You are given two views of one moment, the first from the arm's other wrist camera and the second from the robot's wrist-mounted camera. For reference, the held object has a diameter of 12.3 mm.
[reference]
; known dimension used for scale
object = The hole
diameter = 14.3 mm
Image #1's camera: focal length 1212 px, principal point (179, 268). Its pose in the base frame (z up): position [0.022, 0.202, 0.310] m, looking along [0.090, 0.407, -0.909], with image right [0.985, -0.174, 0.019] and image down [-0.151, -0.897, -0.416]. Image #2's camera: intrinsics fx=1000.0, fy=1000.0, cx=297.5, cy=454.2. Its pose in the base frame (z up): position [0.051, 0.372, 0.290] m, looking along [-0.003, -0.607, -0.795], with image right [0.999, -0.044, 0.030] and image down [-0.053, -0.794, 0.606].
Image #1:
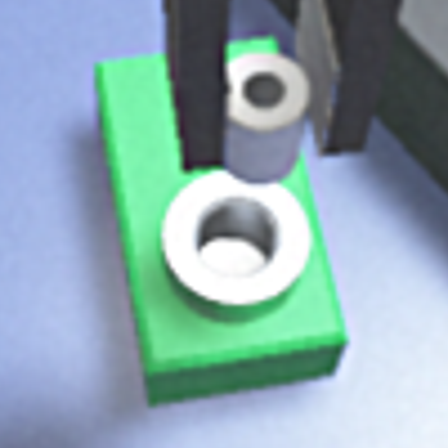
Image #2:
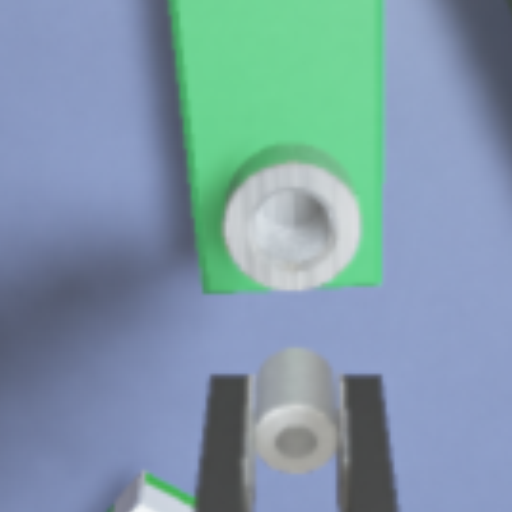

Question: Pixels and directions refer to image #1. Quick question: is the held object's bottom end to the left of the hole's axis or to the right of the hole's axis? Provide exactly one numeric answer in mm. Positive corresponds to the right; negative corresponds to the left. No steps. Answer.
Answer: 1.3

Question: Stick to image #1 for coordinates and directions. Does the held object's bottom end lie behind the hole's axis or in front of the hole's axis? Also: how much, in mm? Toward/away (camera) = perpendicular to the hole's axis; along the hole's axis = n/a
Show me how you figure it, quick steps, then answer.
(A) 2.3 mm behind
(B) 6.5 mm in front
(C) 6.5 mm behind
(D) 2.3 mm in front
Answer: Image #1: leading end at (257, 151), hole at (236, 235)
Image #2: leading end at (295, 381), hole at (292, 230)
Let g be the gap along the axis, d the offset away from image #1's camera, and s the offset to the right in image #1
s ≈ 1.3 mm
In image #1 it looks 12.4 mm out along the axis: 0.45 g + 0.9 d - 0.01 s = 12.4
In image #2 it looks 23.1 mm out along the axis: 0.42 g - 0.86 d + 0.3 s = 23.1
Solving: g = 40.7 mm, d = -6.5 mm
Final answer: B

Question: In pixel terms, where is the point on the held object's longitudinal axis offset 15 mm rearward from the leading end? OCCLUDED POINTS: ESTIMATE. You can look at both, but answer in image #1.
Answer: (263, 94)

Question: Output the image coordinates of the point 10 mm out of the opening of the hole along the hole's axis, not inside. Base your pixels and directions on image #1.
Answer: (240, 209)

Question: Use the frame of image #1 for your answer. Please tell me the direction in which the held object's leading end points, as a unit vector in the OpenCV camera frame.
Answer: [0.01, 0.41, 0.91]

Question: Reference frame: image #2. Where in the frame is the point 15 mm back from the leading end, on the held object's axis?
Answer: (295, 438)

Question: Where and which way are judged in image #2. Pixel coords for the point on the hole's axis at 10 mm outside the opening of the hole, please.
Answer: (294, 254)

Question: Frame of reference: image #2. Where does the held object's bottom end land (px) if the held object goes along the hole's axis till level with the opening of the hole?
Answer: (289, 263)

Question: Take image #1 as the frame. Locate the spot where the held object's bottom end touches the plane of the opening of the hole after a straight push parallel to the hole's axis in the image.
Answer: (239, 269)
